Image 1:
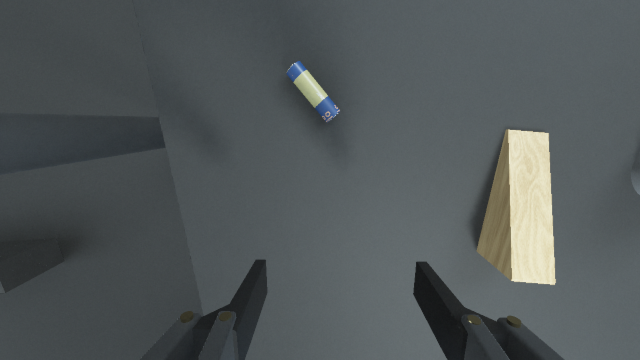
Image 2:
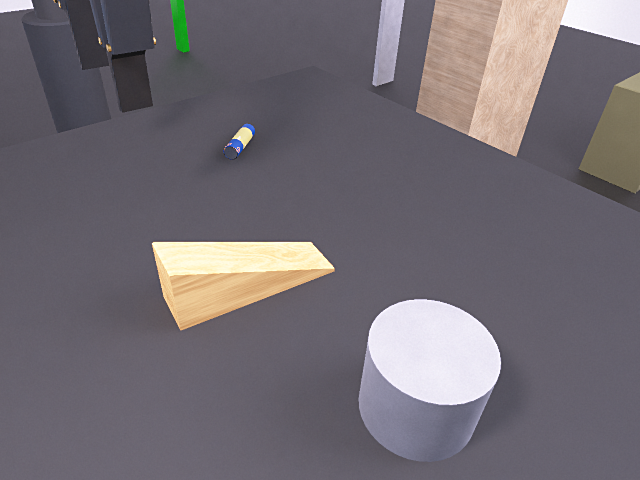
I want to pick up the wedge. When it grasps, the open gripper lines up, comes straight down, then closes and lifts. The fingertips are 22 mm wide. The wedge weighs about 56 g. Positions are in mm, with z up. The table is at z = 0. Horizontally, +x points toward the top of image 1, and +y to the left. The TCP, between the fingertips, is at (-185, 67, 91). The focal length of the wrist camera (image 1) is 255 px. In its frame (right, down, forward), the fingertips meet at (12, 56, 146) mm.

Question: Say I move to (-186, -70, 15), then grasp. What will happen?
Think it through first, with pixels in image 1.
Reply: Open fingertips: (445, 226) and (545, 227)
Their height above the table: 15 mm
Way in: clear.
The fingers overlap it by 23 mm from their tips.
Width at the pads: 33 mm
Once gripped, the pads press on it head-on.
Weight: about 56 g
Center of mass: (517, 219), 8 mm horizontally from the middle of where it's gripped
The pads can hold that.
Answer: It's held firmly, and lifts cleanly.

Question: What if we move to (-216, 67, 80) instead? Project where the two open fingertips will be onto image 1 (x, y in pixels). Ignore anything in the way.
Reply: (272, 308) and (404, 310)

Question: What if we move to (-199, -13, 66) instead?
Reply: (392, 273) and (519, 274)
